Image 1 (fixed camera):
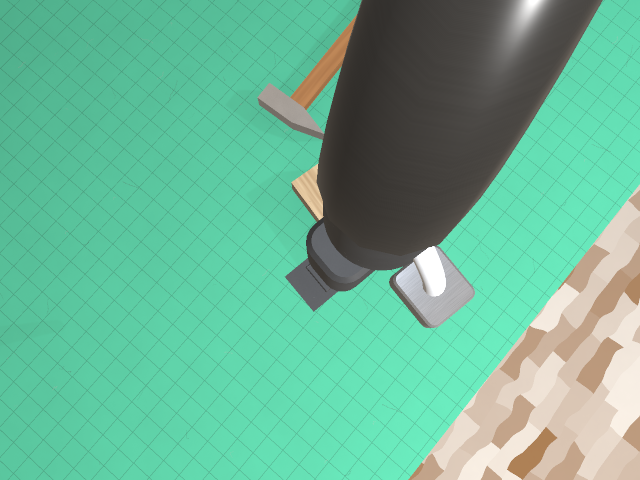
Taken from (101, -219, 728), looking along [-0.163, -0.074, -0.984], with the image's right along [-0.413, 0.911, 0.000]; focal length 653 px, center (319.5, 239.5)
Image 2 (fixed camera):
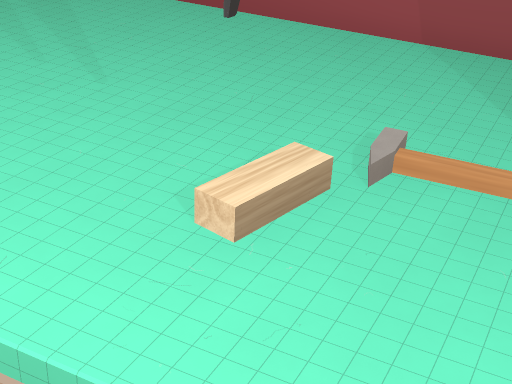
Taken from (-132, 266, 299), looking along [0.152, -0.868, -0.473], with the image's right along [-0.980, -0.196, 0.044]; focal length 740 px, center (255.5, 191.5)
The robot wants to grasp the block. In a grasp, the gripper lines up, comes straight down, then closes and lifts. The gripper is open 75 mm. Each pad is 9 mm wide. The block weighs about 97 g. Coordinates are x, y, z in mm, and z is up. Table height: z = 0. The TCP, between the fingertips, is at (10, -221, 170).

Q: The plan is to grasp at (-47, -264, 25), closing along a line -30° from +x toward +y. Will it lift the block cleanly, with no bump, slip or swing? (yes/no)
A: yes
